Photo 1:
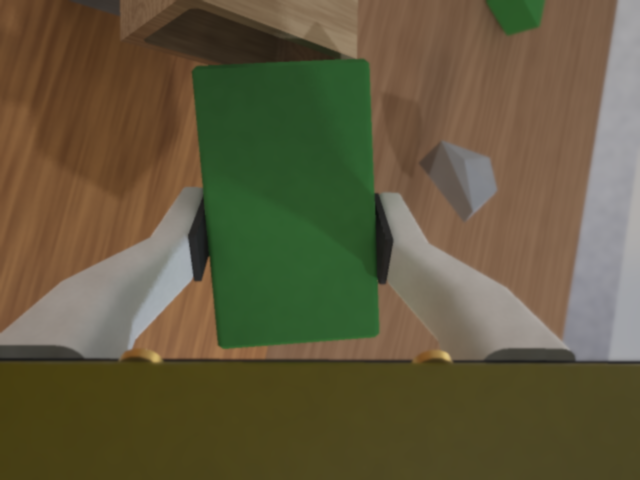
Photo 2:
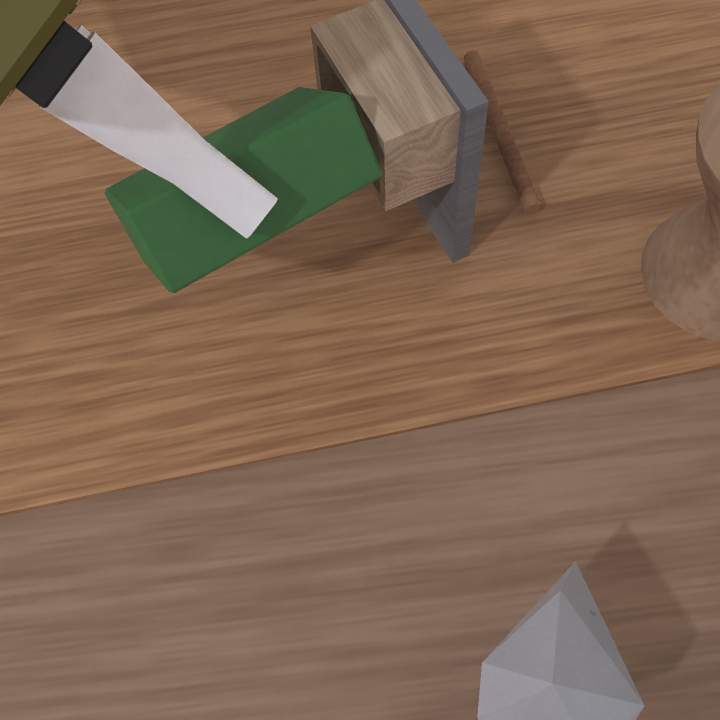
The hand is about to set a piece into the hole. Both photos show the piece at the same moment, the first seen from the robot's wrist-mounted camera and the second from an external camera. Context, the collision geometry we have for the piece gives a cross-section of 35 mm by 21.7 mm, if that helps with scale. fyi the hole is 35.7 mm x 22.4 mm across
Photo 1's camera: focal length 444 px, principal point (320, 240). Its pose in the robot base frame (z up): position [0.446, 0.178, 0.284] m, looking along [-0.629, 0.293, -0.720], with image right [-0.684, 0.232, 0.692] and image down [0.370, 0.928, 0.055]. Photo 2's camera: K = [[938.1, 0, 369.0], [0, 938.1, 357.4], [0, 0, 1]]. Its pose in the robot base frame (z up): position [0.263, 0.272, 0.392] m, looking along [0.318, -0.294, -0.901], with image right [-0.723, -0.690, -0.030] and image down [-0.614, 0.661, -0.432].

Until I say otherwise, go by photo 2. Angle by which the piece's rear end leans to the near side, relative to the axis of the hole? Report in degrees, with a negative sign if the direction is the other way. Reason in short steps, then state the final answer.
If it were straight, the piece would be seen about 76° from end-on
It's seen about 73° from end-on
Its rear end leans 76 - 73 = 3° to the near side, so its tip points to the far side
Final answer: 3
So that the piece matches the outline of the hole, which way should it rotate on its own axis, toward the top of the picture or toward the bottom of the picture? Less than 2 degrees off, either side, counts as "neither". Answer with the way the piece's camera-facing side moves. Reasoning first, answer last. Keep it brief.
Across its tip, its midline runs from (324, 91) to (356, 164)
Matched to the hole, that would run from (337, 102) to (343, 153)
So it's rolled about 40° toward the top of the picture
Final answer: Down
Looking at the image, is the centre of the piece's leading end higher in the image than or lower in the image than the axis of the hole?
Lower
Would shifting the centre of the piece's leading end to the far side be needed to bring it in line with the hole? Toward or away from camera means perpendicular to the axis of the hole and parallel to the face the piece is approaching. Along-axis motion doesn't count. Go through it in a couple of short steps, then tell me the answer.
Photo 2: tip at (340, 128), hole at (348, 120)
Photo 1: tip at (282, 73), hole at (243, 50)
Let g be the gap along the axis, d the offset away from photo 2's camera, and s the offset downward in photo 2
s ≈ 1.3 mm
In photo 2 it looks 2.6 mm out along the axis: 0.97 g + 0.24 d = 2.6
In photo 1 it looks 8.2 mm across the axis (right is positive): -0.95 d + 0.32 s = 8.2
Solving: g = 4.7 mm, d = -8.2 mm
Final answer: Yes
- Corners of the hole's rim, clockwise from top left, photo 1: (140, 41), (193, 6), (338, 58), (276, 79)
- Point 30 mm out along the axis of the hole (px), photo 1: (243, 189)
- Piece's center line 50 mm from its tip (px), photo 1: (296, 296)
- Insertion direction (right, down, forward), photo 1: [0.02, -1.00, -0.06]
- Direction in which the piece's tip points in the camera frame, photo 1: [-0.06, -0.99, -0.15]
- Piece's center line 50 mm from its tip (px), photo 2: (163, 225)
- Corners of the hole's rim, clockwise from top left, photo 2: (316, 42), (378, 141), (380, 196), (322, 101)
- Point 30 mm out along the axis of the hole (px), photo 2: (241, 164)
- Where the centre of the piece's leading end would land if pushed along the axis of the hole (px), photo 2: (358, 121)
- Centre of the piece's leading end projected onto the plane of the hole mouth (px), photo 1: (282, 51)
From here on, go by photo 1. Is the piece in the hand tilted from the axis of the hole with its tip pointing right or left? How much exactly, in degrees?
Left, 5 degrees
